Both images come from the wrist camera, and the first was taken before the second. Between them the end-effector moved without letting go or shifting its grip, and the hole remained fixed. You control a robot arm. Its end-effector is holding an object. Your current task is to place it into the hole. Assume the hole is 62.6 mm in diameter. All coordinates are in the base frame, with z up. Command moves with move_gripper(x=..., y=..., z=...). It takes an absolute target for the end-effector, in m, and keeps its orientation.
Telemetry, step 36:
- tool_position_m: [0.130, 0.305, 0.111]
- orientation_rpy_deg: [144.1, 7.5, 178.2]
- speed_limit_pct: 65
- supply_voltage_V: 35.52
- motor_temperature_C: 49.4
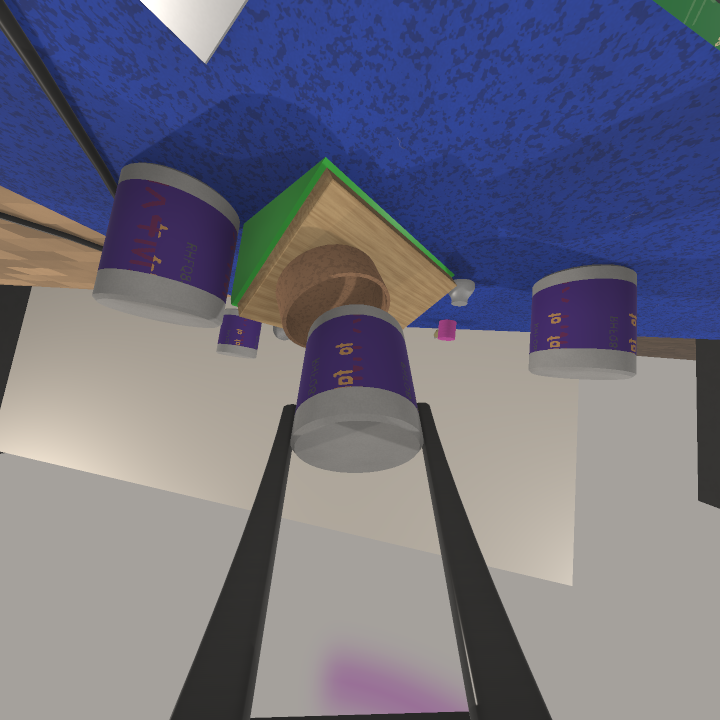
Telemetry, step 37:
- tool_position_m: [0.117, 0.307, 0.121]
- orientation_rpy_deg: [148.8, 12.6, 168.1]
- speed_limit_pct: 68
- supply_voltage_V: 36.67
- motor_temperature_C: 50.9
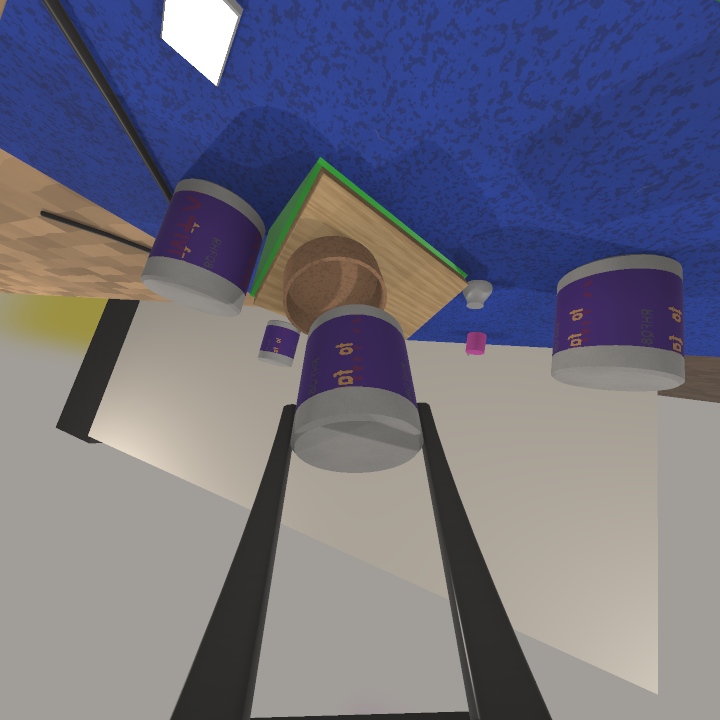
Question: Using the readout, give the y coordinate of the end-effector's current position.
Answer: 0.307
